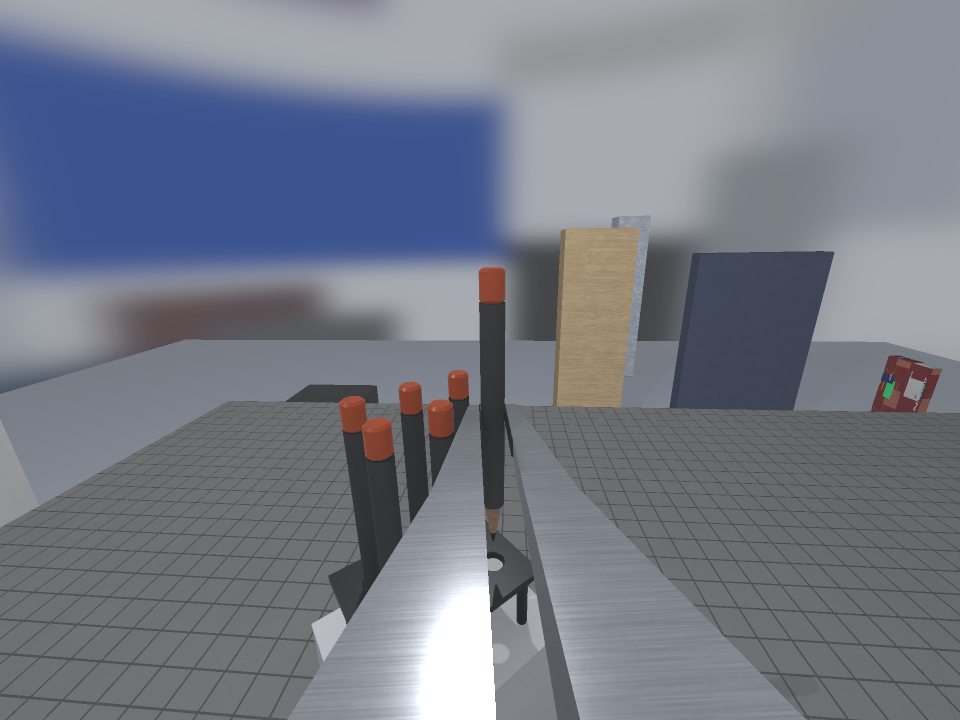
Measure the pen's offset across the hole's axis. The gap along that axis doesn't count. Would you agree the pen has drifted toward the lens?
Yes

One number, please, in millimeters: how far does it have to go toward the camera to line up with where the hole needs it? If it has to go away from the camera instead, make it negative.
-3 mm

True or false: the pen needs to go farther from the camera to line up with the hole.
True
